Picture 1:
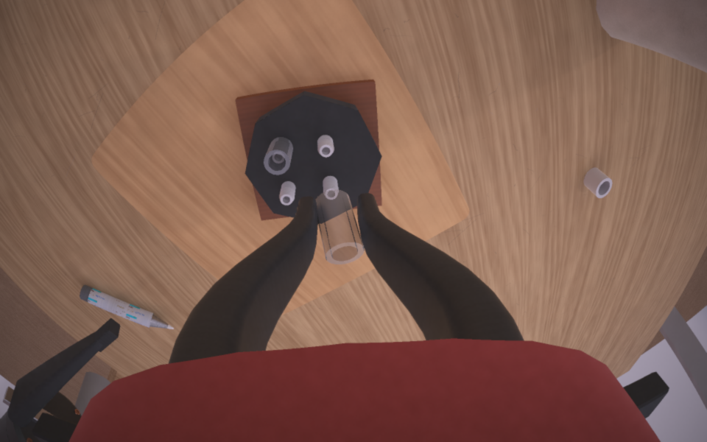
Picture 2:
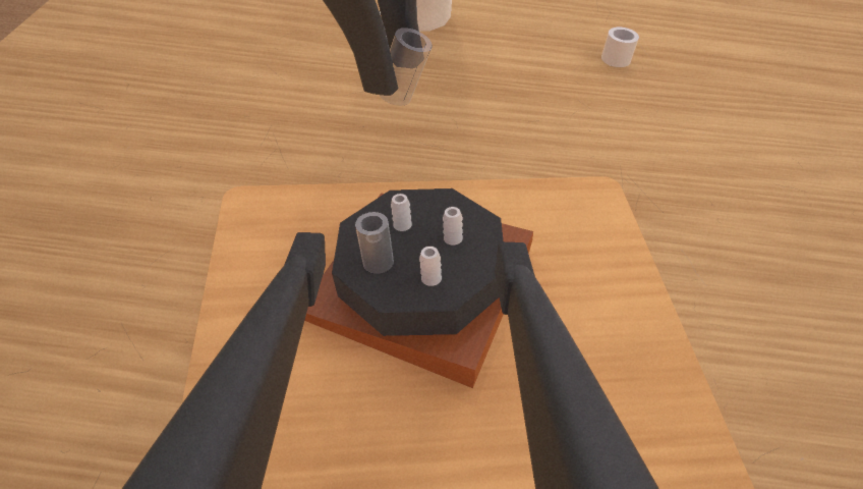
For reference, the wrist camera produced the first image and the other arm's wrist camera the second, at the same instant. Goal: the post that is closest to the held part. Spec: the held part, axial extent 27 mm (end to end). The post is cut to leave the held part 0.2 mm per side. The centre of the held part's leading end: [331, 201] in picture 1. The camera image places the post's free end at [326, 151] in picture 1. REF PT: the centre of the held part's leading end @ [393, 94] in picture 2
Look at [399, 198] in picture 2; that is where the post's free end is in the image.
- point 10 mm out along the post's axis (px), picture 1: [326, 156]
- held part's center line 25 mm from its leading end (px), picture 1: [344, 249]
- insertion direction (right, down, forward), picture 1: [-0.11, -0.50, 0.86]
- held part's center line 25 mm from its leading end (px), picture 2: [412, 43]
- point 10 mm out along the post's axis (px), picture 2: [397, 183]
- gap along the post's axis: 60.0 mm
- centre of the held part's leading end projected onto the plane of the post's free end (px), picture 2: [405, 199]
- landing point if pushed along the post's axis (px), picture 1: [327, 155]
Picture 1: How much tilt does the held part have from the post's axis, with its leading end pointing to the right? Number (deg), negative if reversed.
-6
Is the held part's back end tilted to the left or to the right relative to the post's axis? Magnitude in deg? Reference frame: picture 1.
right, 6°
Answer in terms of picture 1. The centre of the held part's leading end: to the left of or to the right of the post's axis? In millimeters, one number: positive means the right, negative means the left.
0.3
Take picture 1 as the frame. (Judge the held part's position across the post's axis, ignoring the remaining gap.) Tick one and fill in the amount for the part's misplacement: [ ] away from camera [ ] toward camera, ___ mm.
Away from camera, 2.9 mm
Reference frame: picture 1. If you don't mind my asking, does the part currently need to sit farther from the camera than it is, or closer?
closer
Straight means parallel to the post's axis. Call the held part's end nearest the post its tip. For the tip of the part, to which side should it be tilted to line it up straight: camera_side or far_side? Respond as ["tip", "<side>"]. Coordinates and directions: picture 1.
["tip", "far_side"]
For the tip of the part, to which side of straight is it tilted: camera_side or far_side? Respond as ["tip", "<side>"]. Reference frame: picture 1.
["tip", "camera_side"]
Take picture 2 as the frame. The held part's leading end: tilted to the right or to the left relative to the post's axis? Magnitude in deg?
left, 22°
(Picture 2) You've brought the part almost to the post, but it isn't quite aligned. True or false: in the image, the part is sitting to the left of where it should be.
False
